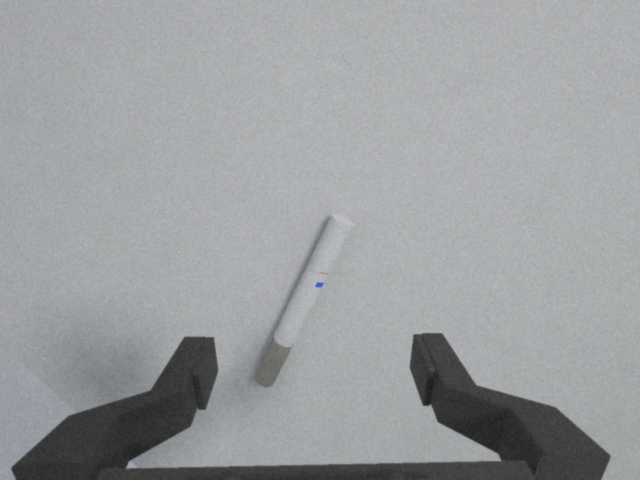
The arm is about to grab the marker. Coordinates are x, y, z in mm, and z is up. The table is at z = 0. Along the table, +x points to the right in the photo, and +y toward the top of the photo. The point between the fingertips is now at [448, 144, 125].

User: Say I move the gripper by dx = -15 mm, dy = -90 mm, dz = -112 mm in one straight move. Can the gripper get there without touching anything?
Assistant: Yes

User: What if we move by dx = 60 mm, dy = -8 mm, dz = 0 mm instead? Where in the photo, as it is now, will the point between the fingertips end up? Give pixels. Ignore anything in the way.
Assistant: [481, 367]
